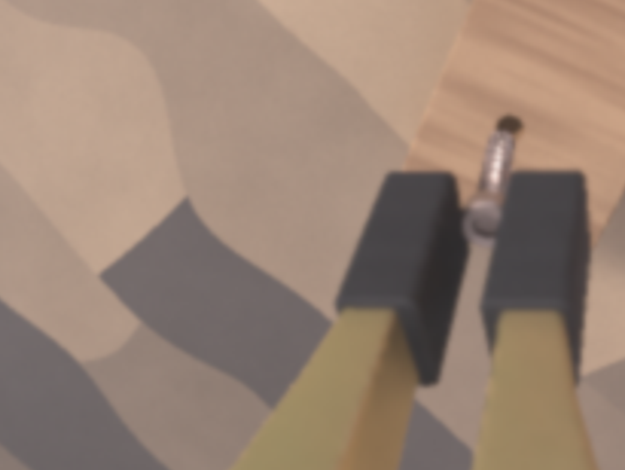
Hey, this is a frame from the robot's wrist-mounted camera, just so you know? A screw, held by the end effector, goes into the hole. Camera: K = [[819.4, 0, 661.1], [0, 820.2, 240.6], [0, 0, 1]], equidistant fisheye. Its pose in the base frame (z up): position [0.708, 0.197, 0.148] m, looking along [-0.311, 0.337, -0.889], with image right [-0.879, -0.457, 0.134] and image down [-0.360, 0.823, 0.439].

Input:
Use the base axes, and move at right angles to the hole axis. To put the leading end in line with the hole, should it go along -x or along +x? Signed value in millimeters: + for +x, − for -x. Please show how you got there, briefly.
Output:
Move right ≈ 1.0 mm, along [-0.96, -0.28, 0.00]
Move farther from the camera ≈ 4.6 mm, along [-0.28, 0.96, 0.00]
x: 1.0 × -0.96 + 4.6 × -0.28 = -2.2 mm
So: -2.2
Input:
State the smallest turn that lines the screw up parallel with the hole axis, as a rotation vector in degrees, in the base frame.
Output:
[5, 0, 0]
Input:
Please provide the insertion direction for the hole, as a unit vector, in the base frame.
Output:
[0.00, 0.00, -1.00]
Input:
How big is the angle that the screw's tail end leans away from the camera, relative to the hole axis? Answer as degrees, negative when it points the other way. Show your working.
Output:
If it were straight, the screw would be seen about 19° from end-on
It's seen about 24° from end-on
Its tail end leans 24 - 19 = 5° farther from the camera, so its leading end points closer to the camera
So: 5
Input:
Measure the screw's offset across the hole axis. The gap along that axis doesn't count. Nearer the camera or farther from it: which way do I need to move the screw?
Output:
Farther from it.
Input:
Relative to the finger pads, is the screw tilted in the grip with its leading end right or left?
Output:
left
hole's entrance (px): [509, 129]
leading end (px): [501, 142]
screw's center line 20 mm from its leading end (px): [489, 211]
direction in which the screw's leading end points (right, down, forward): [-0.10, -0.51, 0.85]
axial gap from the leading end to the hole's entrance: 20.2 mm
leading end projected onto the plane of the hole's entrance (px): [507, 102]
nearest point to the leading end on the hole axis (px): [504, 173]
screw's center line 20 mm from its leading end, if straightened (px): [493, 198]
